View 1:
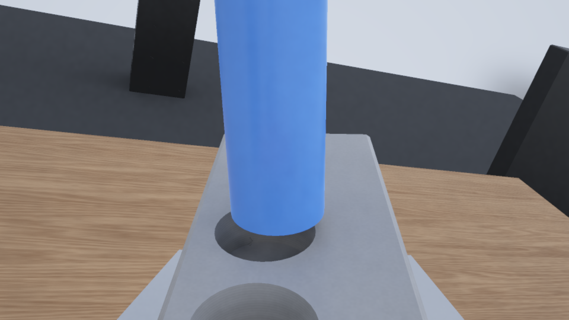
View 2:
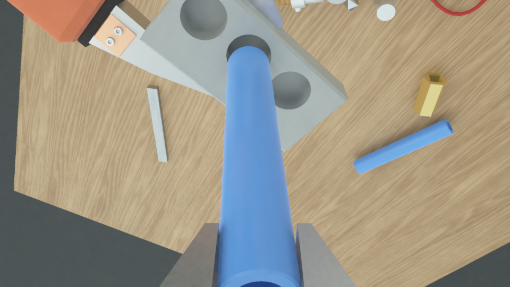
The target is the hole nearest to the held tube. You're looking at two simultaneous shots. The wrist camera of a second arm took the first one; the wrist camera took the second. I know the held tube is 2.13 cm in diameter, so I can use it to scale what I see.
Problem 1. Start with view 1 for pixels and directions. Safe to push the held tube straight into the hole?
No. Move the held tube 2.9 mm left and 2.2 mm towards the camera. Then push it straight in.
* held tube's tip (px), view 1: (277, 209)
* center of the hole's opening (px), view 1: (265, 229)
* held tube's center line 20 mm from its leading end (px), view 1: (275, 127)
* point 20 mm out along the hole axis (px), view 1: (264, 150)
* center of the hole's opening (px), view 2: (248, 56)
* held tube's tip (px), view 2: (248, 66)
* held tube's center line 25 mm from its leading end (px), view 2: (249, 88)
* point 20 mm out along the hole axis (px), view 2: (248, 73)
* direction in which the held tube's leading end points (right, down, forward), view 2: [-0.03, -0.57, 0.82]
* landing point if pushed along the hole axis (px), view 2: (248, 62)
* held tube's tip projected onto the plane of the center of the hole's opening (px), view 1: (277, 224)
